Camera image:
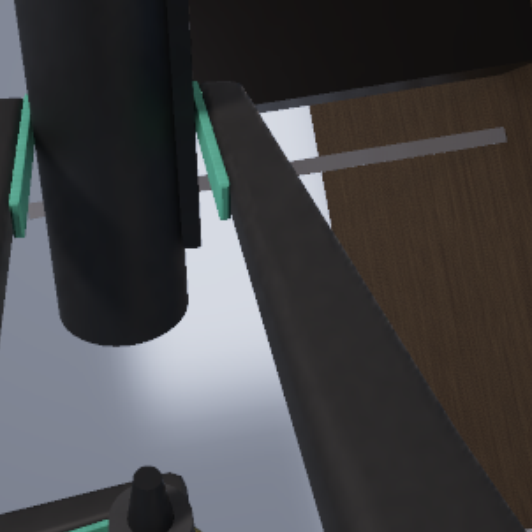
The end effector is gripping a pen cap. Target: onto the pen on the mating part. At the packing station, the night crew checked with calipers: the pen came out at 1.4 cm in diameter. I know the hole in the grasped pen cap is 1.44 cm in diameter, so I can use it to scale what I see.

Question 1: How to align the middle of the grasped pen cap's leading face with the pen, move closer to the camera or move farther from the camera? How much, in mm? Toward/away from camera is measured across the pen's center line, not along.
closer, 10.1 mm
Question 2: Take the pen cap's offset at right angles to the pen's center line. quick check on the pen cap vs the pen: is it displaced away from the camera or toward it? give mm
away from the camera, 10.1 mm
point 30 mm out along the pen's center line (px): (134, 313)
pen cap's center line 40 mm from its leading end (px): (96, 37)
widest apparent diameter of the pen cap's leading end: 130 px
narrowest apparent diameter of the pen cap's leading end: 80 px
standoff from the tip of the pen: 23.3 mm
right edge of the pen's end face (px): (162, 476)
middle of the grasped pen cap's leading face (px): (123, 304)
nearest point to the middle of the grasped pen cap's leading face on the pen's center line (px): (137, 353)
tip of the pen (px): (147, 477)
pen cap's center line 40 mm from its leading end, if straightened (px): (101, 41)
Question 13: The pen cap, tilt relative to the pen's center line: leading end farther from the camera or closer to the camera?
closer
